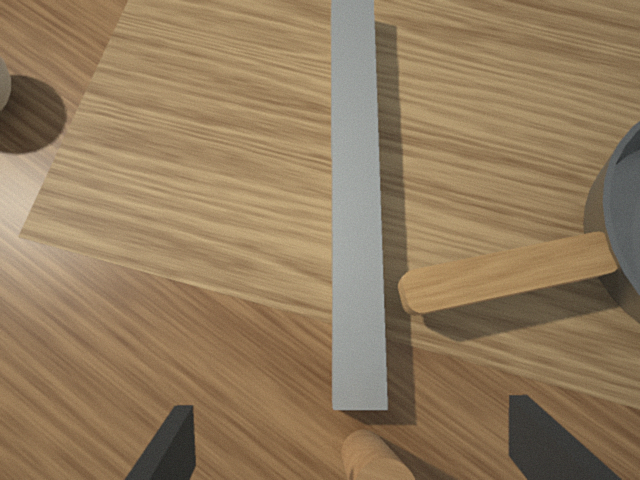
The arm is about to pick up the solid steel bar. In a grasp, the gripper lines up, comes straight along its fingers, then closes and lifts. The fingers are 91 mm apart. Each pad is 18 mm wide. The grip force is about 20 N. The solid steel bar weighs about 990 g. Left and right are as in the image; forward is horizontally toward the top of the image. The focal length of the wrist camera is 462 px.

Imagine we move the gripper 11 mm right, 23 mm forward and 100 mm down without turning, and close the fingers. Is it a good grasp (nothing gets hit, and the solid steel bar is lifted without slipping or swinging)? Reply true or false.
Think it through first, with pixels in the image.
Open fingertips: (269, 357) and (446, 352)
Their height above the table: 14 mm
Way in: clear.
The fingers overlap it by 9 mm from their tips.
Width at the pads: 26 mm
Once gripped, the pads press on it head-on.
Weight: about 990 g
Center of mass: (354, 184)
That's more twist than the pads can resist.
Answer: false

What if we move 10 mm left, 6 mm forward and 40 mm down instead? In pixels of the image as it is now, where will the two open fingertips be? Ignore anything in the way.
(196, 402) and (436, 395)

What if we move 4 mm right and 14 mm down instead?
(218, 427) and (501, 418)

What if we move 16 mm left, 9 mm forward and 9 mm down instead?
(155, 398) and (443, 389)
